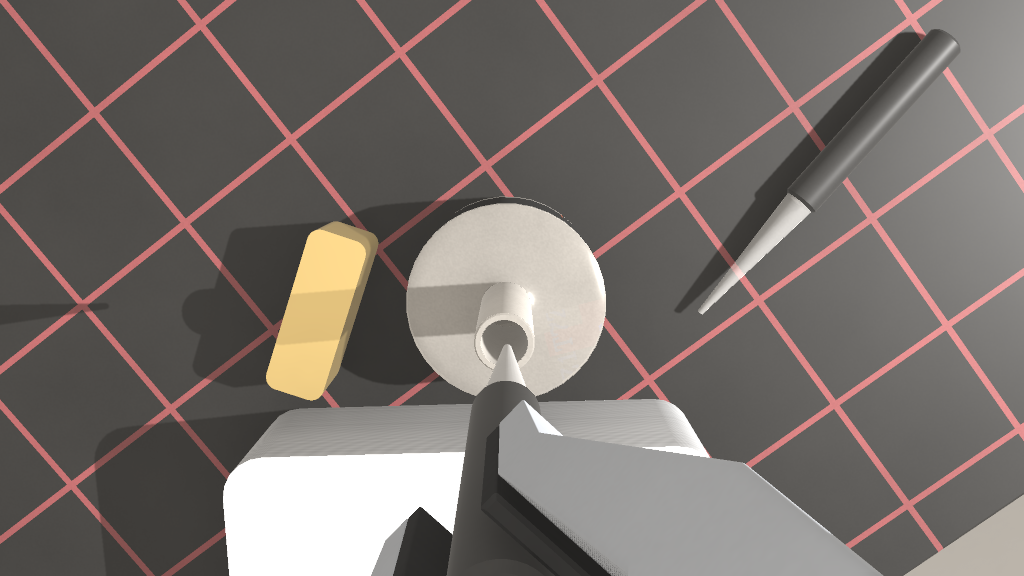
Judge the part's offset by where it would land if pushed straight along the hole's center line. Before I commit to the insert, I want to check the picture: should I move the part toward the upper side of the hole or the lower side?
Move it toward the lower side in the picture.

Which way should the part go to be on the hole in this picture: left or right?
left

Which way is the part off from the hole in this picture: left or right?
right

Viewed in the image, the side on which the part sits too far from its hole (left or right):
Right
